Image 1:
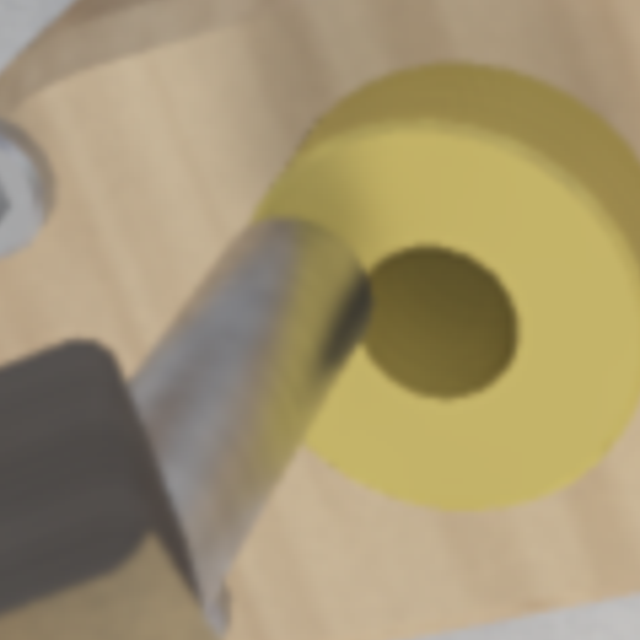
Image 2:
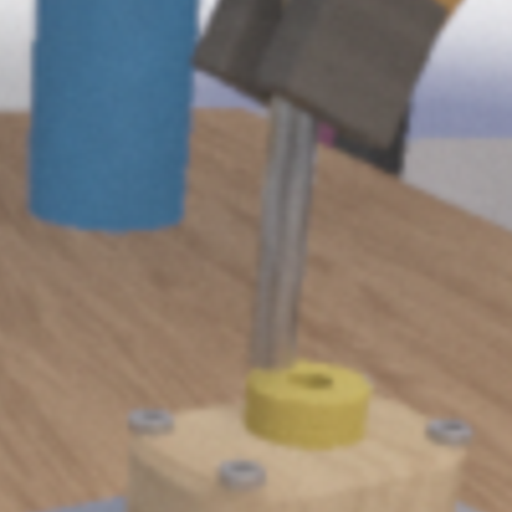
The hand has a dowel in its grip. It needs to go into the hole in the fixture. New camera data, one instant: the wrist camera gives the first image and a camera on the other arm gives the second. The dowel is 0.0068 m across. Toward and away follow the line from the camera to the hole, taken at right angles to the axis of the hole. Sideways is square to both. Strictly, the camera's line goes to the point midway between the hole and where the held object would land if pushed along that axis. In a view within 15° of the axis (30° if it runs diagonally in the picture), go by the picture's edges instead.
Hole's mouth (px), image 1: [436, 322]
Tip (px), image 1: [293, 292]
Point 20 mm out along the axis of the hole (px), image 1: [310, 562]
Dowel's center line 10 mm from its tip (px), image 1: [223, 400]
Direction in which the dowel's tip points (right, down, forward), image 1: [0.31, -0.29, 0.91]
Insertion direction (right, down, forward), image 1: [0.31, -0.29, 0.91]
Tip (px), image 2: [270, 363]
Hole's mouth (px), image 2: [309, 380]
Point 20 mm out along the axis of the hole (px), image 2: [325, 239]
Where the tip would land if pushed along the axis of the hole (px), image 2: [268, 377]
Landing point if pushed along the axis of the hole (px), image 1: [306, 273]
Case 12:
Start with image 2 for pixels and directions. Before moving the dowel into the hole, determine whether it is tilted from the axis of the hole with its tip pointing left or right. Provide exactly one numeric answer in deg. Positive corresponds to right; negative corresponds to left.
0
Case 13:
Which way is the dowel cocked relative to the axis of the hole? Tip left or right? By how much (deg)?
0°
